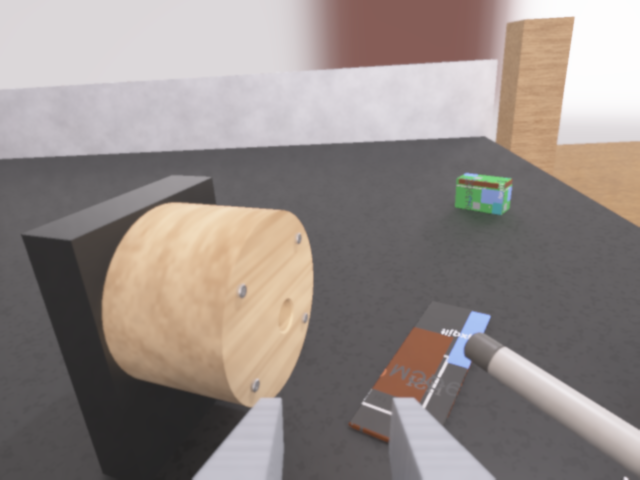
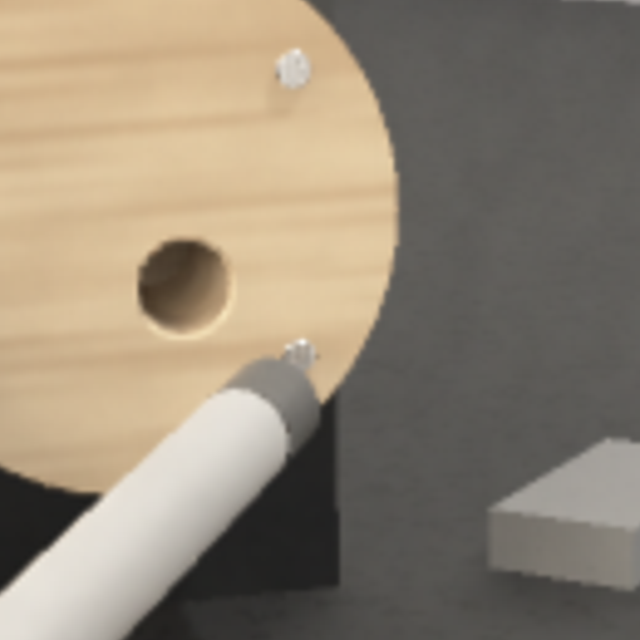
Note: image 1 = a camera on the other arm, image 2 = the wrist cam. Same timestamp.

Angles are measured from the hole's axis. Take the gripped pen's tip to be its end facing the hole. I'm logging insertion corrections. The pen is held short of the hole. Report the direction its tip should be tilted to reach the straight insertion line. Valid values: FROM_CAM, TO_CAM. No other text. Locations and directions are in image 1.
TO_CAM
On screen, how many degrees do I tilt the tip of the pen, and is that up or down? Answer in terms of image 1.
23.9°, down
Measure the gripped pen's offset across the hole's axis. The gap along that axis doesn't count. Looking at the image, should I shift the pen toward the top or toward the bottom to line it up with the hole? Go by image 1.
Shift it toward the bottom of the image.
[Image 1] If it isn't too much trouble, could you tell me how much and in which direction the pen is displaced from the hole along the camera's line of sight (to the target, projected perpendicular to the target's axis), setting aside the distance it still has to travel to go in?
2 mm toward the camera
